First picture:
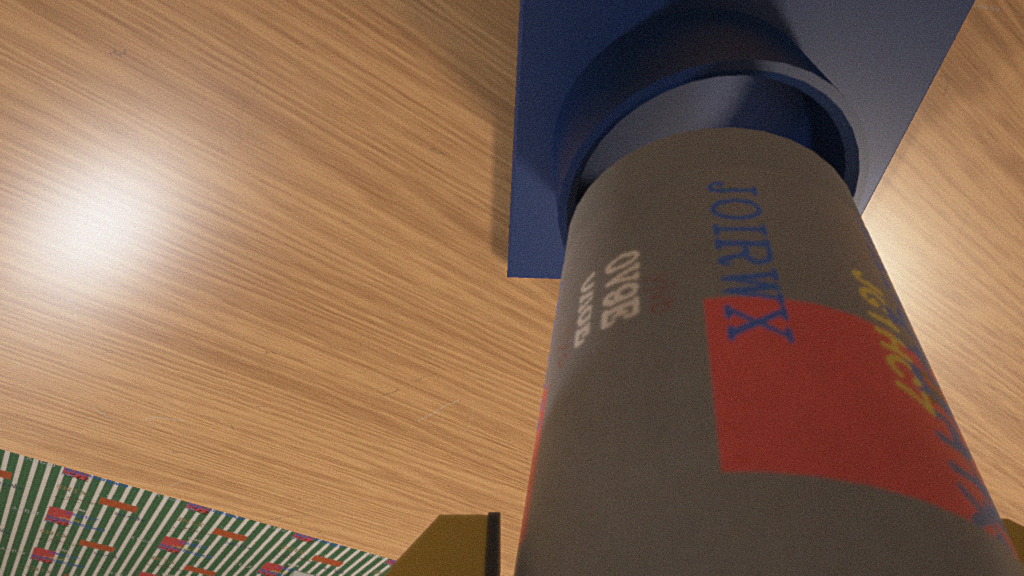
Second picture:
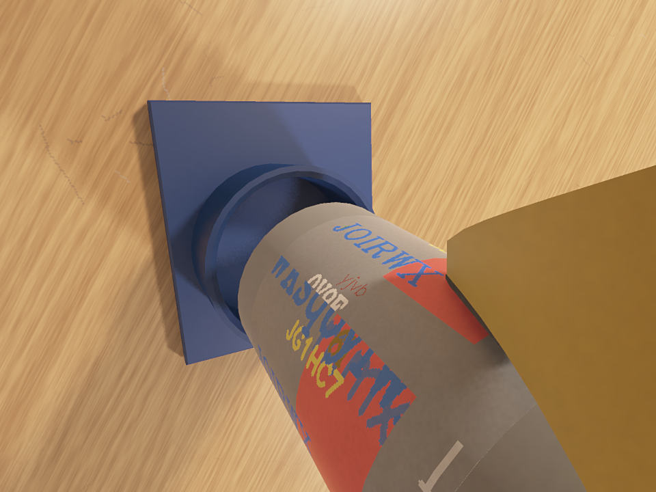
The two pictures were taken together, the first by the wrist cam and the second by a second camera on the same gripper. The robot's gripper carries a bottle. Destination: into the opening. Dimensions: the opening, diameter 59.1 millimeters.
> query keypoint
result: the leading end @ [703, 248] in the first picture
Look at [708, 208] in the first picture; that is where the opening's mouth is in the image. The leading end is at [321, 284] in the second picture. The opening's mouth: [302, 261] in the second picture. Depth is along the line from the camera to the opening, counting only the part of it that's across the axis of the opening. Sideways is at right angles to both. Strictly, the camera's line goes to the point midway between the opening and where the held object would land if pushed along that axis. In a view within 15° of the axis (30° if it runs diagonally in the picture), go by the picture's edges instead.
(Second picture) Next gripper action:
Swing the bottle's back end 9.3 degrees toward the top of the picture, pivoting on its leading end. Shift the bottle 4.2 mm toward the top of the picture. Then slide it straight in.
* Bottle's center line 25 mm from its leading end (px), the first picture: [713, 335]
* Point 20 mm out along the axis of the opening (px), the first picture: [732, 266]
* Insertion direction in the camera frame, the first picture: [0.00, -0.67, 0.74]
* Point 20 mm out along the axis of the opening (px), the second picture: [328, 277]
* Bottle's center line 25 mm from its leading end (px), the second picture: [361, 324]
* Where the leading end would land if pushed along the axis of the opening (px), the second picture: [304, 273]
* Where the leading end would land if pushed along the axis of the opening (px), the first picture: [688, 209]

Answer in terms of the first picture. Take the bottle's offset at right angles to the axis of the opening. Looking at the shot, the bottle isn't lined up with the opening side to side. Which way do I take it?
Right

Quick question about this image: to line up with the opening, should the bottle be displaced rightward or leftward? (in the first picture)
It should be displaced rightward.
